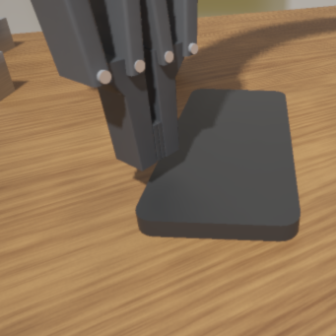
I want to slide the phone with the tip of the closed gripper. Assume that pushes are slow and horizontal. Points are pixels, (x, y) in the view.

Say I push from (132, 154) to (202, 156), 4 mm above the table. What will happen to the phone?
It slides, and turns counterclockwise by about 15° (seen from above).
